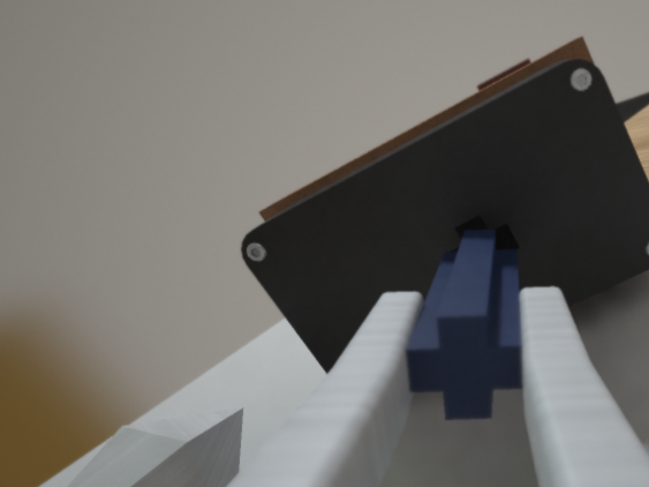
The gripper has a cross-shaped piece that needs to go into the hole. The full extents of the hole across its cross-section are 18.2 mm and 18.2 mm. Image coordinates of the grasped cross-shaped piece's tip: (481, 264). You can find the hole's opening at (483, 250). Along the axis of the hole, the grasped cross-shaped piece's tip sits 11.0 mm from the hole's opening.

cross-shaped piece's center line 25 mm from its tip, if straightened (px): (476, 307)
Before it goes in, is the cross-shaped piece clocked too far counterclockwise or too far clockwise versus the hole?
clockwise
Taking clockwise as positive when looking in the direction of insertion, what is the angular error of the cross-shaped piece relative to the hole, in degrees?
25°
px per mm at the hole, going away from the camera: 3.5
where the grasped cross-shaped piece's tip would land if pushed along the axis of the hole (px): (483, 250)
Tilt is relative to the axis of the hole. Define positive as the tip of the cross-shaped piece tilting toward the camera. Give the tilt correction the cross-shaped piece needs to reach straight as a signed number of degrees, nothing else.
3
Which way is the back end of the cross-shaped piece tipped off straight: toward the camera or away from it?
The back end is tipped toward the camera.
